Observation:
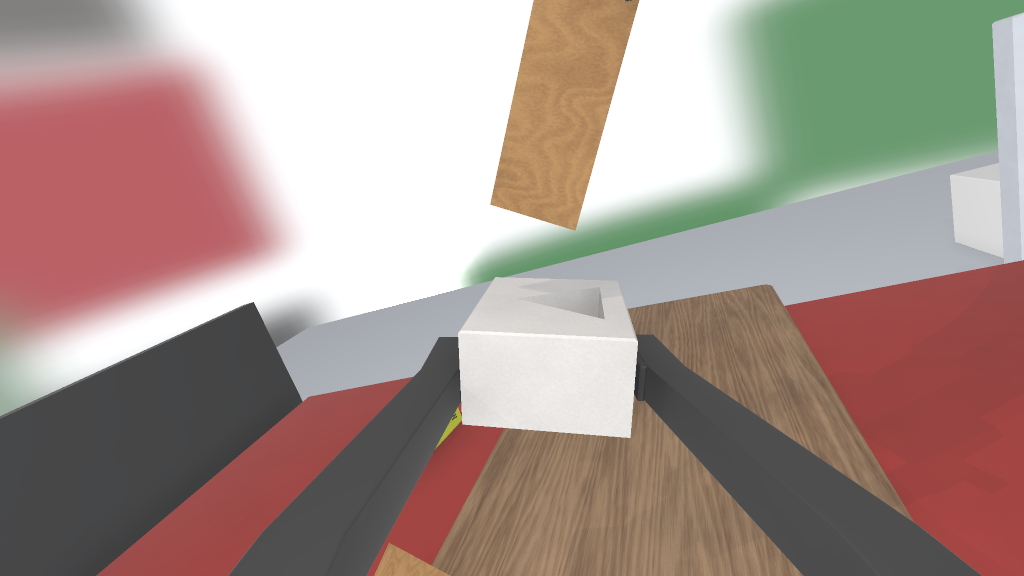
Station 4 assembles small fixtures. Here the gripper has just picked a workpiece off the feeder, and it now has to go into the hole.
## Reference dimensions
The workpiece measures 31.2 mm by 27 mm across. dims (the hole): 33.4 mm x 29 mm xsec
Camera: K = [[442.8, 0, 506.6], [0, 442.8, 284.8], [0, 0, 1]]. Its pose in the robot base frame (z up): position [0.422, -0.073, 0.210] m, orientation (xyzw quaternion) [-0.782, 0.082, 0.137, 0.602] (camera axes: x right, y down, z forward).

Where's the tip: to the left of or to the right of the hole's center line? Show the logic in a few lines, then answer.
Tip at (541, 216), hole at (572, 300)
Gap along the axis ≈ 27.1 mm
Pushed straight in, it lands at (540, 291)
Its miss has a component of 31.9 px to the left
Scale that way ≈ 2.89 px/mm
Offset = 31.9 / 2.89 = 11.0 mm
So: Left
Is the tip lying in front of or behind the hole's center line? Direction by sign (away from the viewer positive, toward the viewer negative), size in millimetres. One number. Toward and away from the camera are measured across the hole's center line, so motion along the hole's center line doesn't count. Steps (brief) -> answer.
Tip at (541, 216), hole at (572, 300)
Gap along the axis ≈ 27.1 mm
Pushed straight in, it lands at (540, 291)
Its miss has a component of 7.8 px away from the viewer
Scale that way ≈ 0.89 px/mm
Offset = 7.8 / 0.89 = 8.8 mm
So: 8.8
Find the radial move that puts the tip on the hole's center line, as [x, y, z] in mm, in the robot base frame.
[9.8, -9.7, -3.4]
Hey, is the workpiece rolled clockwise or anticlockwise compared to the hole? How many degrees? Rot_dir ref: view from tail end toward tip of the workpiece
Anticlockwise, 11°
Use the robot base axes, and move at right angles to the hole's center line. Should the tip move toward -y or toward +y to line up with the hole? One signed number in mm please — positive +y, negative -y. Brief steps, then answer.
Move to the right ≈ 11.0 mm, along [0.95, -0.08, -0.30]
Move away from the viewer ≈ -8.9 mm, along [0.08, 1.00, 0.00]
y: 11.0 × -0.08 + -8.9 × 1.0 = -9.8 mm
So: -9.8
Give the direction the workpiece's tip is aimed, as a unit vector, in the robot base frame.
[-0.52, 0.04, -0.86]
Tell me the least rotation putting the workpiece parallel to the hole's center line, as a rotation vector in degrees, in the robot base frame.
[-1, -13, 0]
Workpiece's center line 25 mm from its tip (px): (560, 140)
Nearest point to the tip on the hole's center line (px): (575, 219)
